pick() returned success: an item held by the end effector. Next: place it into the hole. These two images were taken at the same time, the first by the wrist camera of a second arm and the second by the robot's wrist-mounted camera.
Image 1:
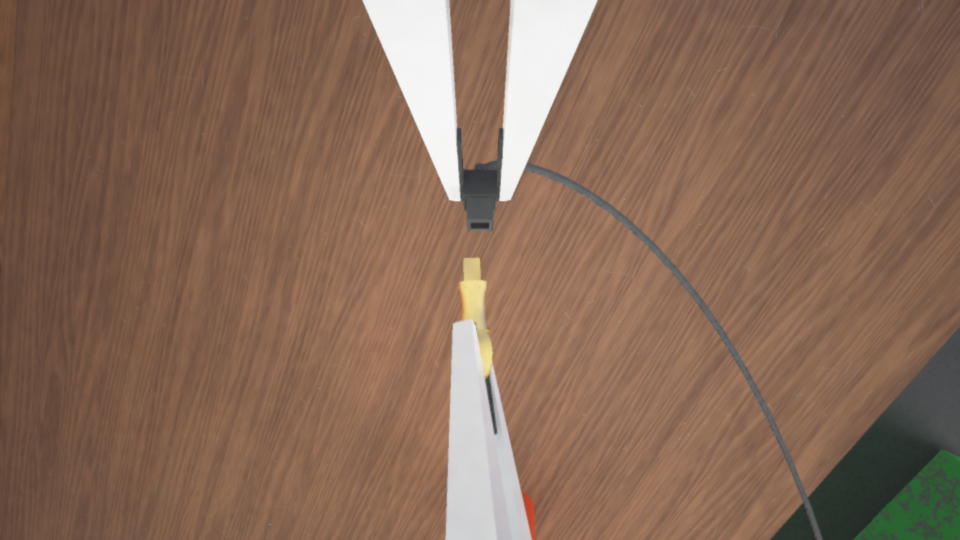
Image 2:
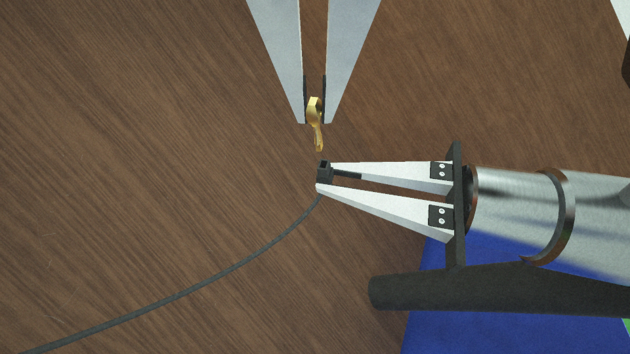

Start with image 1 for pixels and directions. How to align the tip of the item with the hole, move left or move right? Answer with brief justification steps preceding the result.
Leading end at (471, 260), hole at (479, 225)
Gap along the axis ≈ 14.5 mm
Pushed straight in, it lands at (472, 229)
Its miss has a component of 7.8 px left
Scale that way ≈ 2.43 px/mm
Offset = 7.8 / 2.43 = 3.2 mm
Answer: right

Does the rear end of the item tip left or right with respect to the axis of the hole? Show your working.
Leading end at (471, 260)
20 mm back along its center line: (473, 306)
If it were straight, that would be at (471, 307)
The difference has a component of 1.9 px right
At about 2.67 px/mm, that's 1.9 / 2.67 = 0.7 mm
Its rear end leans asin(0.7 / 20) = 2° that way, so its leading end points left
Answer: right

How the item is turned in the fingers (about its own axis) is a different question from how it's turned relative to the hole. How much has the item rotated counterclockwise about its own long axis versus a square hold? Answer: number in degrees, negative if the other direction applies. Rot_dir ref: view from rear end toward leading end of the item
-15
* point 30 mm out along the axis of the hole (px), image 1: (479, 293)
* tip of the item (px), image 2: (319, 148)
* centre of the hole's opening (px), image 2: (323, 164)
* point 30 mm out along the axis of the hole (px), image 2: (319, 138)
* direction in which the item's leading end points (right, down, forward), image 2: [0.11, 0.54, 0.84]
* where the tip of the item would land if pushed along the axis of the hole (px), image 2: (321, 160)

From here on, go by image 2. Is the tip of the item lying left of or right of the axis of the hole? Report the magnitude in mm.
left, 1.2 mm
